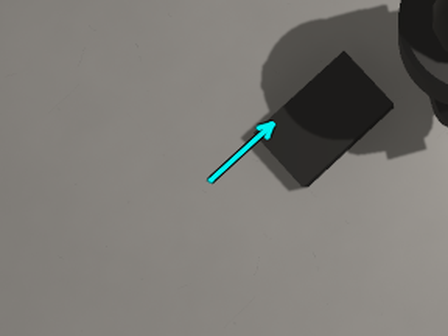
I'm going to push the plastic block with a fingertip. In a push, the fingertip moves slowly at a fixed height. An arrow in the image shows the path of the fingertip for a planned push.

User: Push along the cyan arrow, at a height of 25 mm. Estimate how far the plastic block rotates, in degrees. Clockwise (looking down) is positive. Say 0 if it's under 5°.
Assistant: 13
